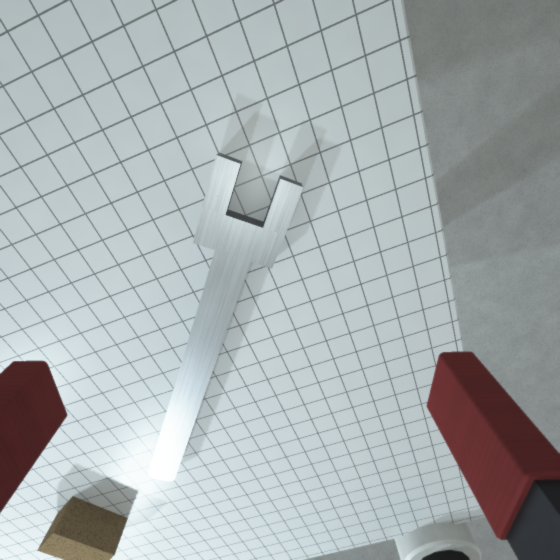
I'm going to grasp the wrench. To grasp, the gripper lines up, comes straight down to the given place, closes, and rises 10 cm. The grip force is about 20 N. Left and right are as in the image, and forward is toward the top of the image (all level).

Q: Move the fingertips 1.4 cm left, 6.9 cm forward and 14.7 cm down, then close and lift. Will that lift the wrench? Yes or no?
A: No

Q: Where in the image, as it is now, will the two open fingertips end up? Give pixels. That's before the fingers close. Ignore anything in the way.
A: (142, 118) and (324, 117)

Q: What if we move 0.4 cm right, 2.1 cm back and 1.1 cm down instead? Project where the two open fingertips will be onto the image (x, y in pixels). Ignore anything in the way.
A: (106, 413) and (416, 405)

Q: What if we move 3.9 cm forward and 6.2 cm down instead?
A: (119, 203) and (385, 199)

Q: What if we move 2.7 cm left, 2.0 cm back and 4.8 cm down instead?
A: (71, 346) and (315, 341)

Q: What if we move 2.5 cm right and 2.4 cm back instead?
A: (161, 444) and (495, 436)

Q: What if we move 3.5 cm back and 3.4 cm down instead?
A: (128, 394) and (381, 388)
